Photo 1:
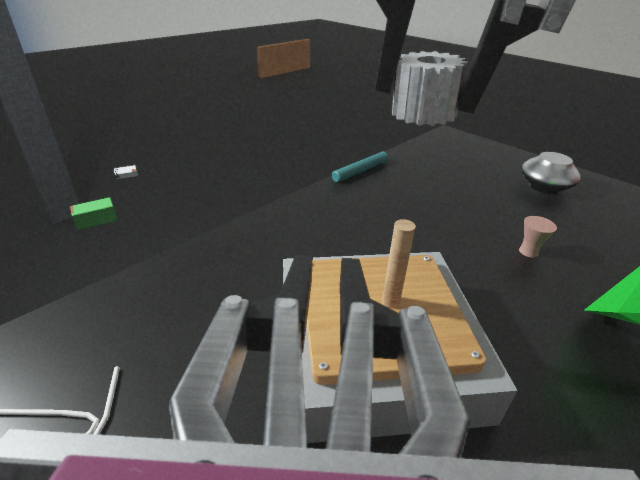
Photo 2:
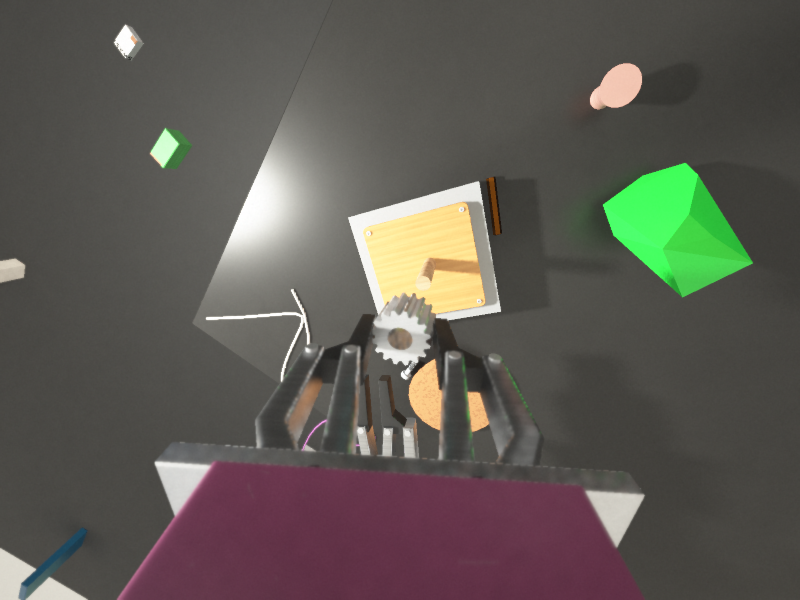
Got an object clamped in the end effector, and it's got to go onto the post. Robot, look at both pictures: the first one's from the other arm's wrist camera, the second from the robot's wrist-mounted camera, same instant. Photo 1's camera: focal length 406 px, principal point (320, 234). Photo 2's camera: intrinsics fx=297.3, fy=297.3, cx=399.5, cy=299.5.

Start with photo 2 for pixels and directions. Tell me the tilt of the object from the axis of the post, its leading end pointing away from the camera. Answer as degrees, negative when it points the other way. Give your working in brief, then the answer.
If it were straight, the object would be seen about 26° from end-on
It's seen about 28° from end-on
Its tail end leans 28 - 26 = 2° further from the camera, so its leading end points nearer to the camera
So: -2
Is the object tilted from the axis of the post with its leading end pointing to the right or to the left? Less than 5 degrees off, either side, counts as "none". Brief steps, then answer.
Leading end at (409, 317)
20 mm back along its center line: (401, 336)
If it were straight, that would be at (402, 335)
The difference has a component of 1.3 px to the left
At about 2.16 px/mm, that's 1.3 / 2.16 = 0.6 mm
Its tail end leans asin(0.6 / 20) = 2° that way, so its leading end points to the right
So: none
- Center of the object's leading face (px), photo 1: (423, 113)
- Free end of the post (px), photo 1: (405, 225)
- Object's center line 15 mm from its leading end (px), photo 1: (428, 78)
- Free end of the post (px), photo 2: (423, 283)
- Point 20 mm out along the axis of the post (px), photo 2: (419, 293)
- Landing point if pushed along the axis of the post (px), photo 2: (422, 282)
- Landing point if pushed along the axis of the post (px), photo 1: (403, 224)
